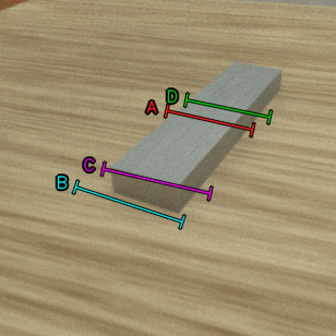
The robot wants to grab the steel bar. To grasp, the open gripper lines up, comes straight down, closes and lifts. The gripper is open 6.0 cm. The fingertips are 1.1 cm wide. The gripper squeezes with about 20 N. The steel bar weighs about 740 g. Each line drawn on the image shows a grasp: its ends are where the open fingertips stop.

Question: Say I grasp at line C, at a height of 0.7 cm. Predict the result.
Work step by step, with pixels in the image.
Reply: Open fingertips: (103, 168) and (210, 193)
Way in: clear.
The fingers overlap it by 0.9 cm from their tips.
Width at the pads: 3.8 cm
Once gripped, the pads press on it about 5° from head-on.
Weight: about 740 g
Center of mass: (213, 119), 6.9 cm horizontally from the middle of where it's gripped
That's more twist than the pads can resist.
Answer: It swings in the fingers, since they grip too far from its center of mass.
